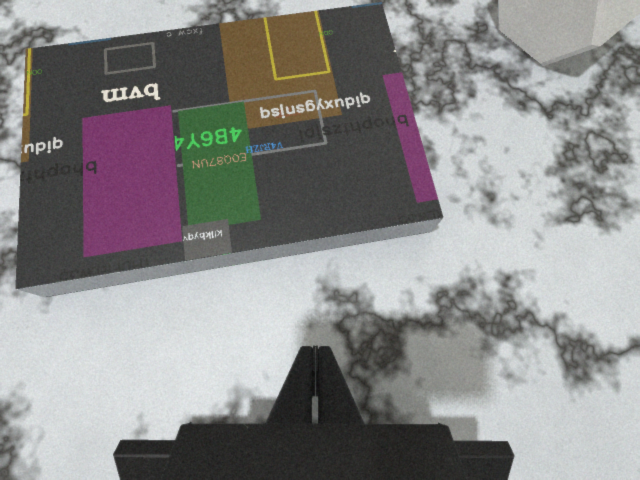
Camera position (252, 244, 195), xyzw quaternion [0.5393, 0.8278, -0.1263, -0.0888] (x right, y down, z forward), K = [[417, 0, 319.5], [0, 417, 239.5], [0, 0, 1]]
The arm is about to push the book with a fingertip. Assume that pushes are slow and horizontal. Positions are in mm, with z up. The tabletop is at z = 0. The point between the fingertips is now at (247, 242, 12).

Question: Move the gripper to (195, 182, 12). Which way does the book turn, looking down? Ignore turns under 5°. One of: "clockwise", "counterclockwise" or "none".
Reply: none

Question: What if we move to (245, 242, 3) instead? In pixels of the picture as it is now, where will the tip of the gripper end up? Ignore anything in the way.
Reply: (317, 354)

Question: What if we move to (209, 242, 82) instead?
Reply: (369, 223)
